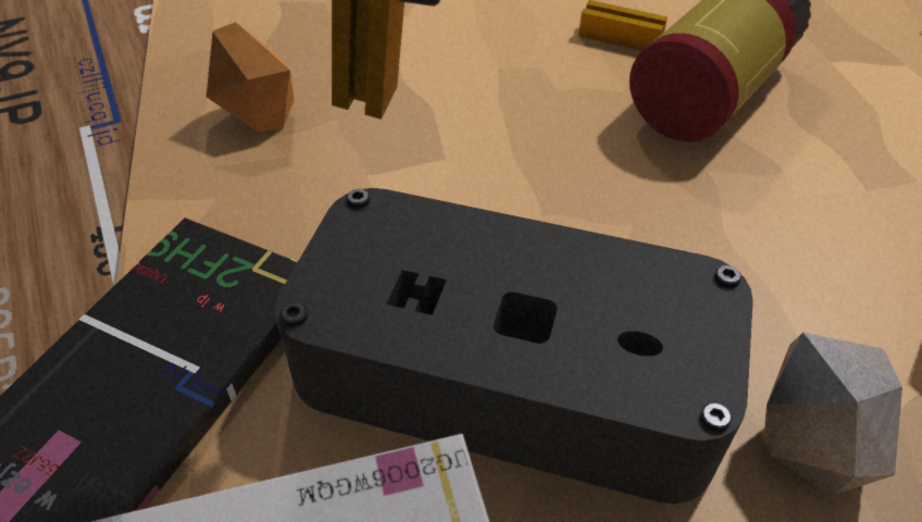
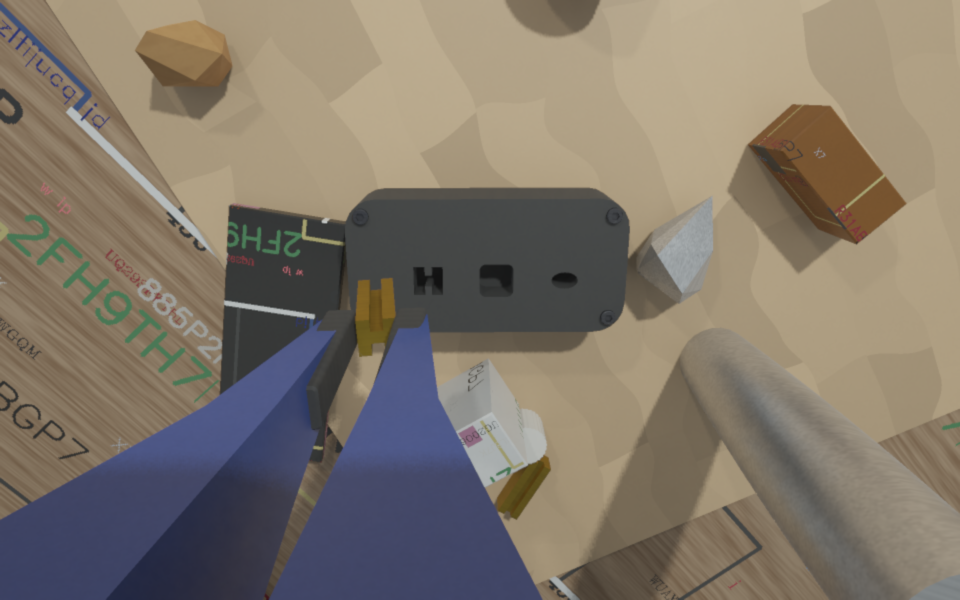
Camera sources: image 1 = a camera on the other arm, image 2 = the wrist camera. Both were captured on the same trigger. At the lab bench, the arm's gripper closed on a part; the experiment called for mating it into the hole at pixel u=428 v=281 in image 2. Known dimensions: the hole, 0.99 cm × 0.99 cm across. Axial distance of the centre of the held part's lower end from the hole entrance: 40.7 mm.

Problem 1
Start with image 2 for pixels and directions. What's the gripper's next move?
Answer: Swing the part's tail end 8.8° left, pivoting on its tip. Move the part 1.32 cm right and 0.41 cm farther from the camera. Then guide it straight in.
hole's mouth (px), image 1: (416, 291)
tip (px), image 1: (364, 96)
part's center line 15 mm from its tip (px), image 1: (368, 25)
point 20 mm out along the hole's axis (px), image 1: (413, 223)
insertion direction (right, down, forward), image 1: [-0.01, 0.67, 0.74]
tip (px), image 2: (376, 295)
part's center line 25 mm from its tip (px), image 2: (377, 332)
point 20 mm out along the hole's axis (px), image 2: (423, 299)
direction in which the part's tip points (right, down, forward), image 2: [-0.15, -0.35, 0.93]
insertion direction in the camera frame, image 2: [0.00, -0.31, 0.95]
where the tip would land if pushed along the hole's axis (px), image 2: (394, 257)
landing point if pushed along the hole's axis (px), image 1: (380, 252)
